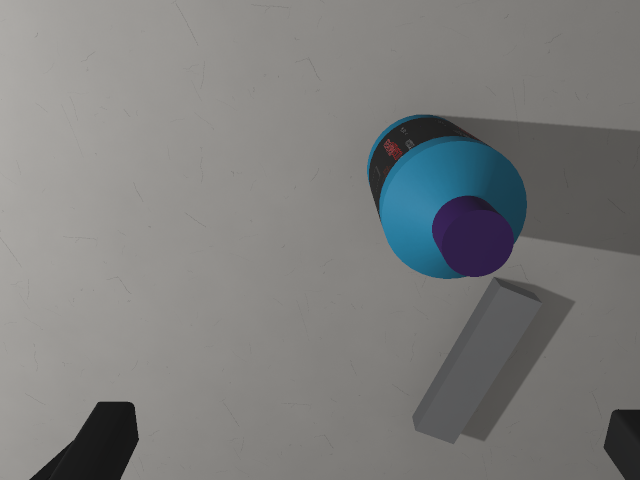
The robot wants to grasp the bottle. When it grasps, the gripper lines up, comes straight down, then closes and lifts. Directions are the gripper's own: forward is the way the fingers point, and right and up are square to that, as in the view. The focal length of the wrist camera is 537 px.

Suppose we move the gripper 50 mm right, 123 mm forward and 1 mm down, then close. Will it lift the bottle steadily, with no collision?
Yes

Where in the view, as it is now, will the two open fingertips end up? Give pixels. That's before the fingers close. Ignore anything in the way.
[358, 227] and [582, 230]

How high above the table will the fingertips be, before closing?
123 mm

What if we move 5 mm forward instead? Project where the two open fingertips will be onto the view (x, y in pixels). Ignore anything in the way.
[146, 404] and [593, 411]

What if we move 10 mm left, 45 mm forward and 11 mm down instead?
[158, 346] and [483, 351]

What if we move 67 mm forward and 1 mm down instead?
[207, 283] and [500, 288]

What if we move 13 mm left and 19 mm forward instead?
[110, 365] and [509, 371]
